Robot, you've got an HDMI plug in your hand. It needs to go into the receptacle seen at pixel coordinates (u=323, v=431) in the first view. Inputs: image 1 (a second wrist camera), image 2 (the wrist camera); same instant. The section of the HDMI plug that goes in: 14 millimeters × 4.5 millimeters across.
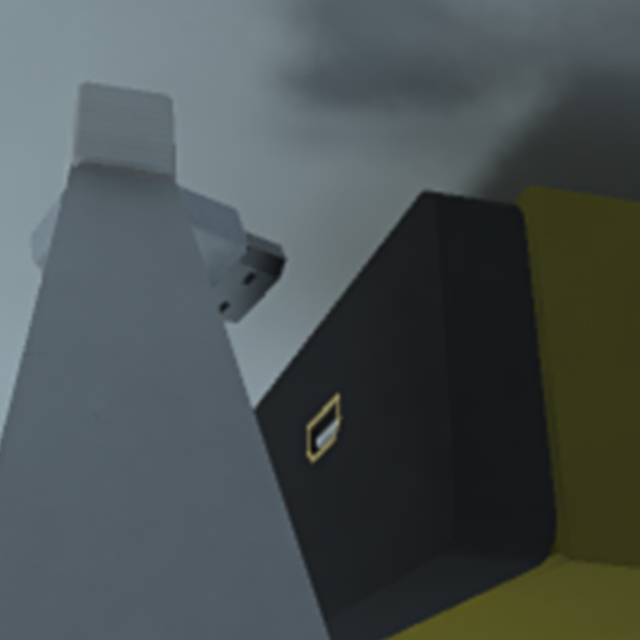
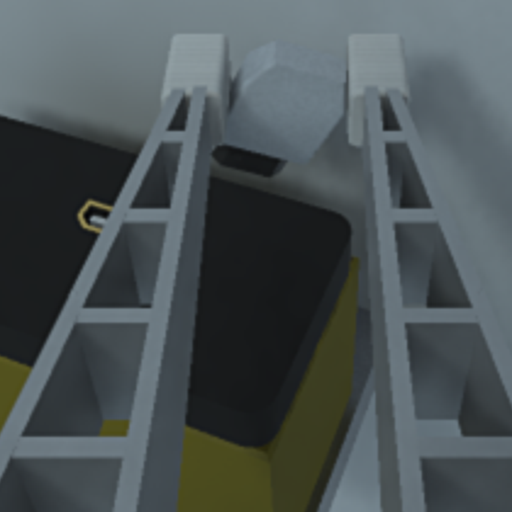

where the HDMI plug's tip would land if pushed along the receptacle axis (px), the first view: [380, 307]
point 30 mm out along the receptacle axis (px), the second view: [91, 114]
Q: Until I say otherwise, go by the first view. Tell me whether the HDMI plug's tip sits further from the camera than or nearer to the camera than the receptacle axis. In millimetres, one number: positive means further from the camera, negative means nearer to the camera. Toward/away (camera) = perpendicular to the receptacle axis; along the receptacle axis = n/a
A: -19.9
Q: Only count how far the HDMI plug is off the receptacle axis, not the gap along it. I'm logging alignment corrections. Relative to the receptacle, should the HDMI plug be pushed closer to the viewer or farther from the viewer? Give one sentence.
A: It should be pushed farther from the viewer.
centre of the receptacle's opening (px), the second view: [114, 222]
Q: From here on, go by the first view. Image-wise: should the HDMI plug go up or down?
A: Down
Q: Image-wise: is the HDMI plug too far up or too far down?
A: Too far up
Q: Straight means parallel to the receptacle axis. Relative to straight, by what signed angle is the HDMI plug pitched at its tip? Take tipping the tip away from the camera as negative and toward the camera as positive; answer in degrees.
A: -24°
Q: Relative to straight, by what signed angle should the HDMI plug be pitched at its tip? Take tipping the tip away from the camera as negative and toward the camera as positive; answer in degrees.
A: +24°
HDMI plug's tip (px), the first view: [256, 290]
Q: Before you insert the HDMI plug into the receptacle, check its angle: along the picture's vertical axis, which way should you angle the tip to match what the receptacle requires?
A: Up
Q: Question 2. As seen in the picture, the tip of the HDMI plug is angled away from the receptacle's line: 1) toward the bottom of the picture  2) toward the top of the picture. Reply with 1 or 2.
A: 1
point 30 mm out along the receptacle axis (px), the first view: [135, 407]
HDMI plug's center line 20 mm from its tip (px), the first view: [139, 247]
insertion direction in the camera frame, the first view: [0.98, 0.14, 0.12]
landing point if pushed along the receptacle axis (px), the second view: [249, 225]
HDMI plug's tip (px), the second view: [245, 162]
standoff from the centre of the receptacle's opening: 18.1 mm
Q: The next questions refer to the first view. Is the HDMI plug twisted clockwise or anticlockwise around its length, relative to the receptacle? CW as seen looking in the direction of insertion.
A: anticlockwise
